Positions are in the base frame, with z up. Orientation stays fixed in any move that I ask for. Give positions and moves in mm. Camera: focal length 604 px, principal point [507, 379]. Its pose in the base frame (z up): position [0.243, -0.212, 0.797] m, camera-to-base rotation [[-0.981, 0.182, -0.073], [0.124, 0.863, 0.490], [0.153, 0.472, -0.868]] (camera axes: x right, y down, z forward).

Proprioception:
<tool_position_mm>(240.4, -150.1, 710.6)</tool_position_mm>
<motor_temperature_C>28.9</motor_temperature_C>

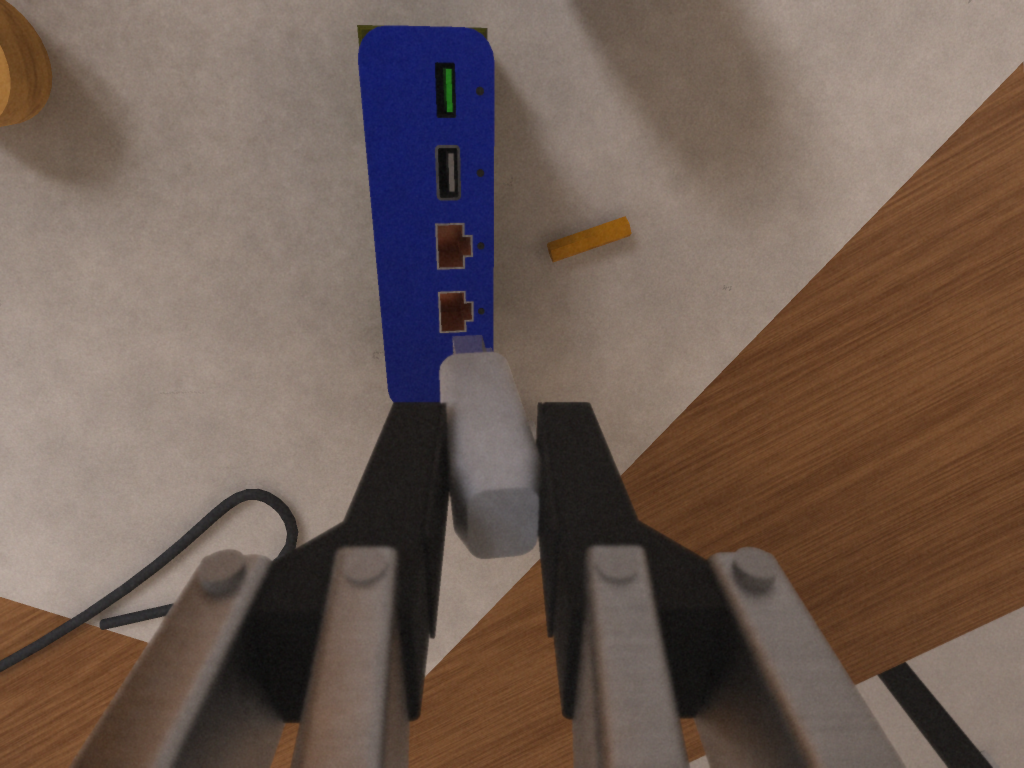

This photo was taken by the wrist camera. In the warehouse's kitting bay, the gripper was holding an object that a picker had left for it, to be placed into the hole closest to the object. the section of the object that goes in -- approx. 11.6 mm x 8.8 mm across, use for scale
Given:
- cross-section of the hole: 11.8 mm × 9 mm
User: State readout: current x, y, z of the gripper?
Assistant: (240.4, -150.1, 710.6)
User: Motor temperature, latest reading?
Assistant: 28.9 C
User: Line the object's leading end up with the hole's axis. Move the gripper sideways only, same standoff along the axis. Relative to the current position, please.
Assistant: (1.3, 4.8, 0.0)
